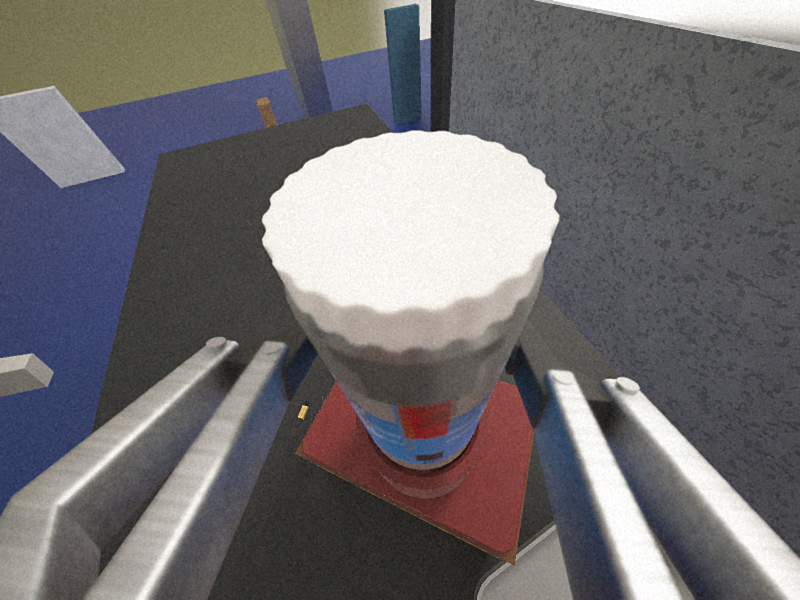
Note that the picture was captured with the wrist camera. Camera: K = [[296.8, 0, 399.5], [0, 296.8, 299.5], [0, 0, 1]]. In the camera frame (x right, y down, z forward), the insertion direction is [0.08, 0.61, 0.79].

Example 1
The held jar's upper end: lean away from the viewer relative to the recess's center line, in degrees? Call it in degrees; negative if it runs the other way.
0
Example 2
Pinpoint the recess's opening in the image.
(421, 411)
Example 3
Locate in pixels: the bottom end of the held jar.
(420, 409)
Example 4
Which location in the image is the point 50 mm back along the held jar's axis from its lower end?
(418, 372)
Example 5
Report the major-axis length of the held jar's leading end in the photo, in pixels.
102 px
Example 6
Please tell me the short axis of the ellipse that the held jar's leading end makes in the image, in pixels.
99 px
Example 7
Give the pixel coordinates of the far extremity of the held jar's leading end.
(417, 364)
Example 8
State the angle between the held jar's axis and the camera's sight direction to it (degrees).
17 degrees
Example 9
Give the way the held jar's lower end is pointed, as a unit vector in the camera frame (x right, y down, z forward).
[0.08, 0.61, 0.79]
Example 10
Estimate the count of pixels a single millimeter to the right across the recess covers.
1.8
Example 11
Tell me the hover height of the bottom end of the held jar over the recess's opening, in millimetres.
3.7 mm
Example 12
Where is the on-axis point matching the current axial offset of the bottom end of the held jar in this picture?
(420, 409)
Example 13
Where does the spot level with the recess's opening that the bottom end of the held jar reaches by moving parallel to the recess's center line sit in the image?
(421, 411)
